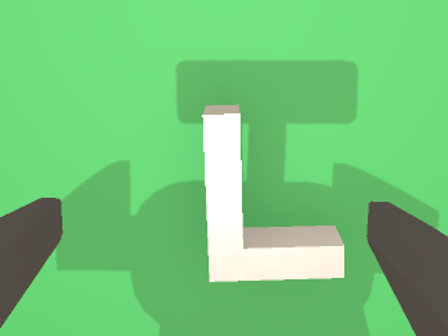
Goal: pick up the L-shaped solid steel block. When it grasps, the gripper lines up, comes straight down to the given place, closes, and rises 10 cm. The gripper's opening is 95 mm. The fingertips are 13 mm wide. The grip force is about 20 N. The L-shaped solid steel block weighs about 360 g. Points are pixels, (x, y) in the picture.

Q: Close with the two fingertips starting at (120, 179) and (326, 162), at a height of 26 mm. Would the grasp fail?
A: Yes
